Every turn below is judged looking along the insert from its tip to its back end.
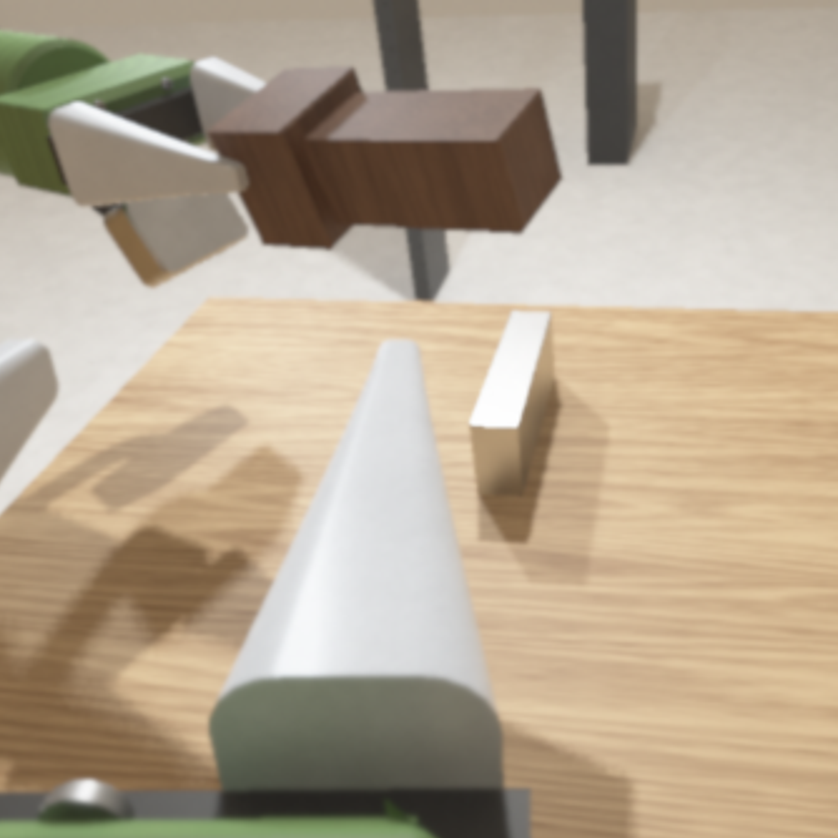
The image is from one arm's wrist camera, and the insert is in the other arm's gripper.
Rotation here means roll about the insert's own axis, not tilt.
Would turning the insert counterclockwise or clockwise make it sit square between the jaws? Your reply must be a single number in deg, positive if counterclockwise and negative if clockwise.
-12

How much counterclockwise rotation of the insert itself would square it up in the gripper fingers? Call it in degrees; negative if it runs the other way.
-12
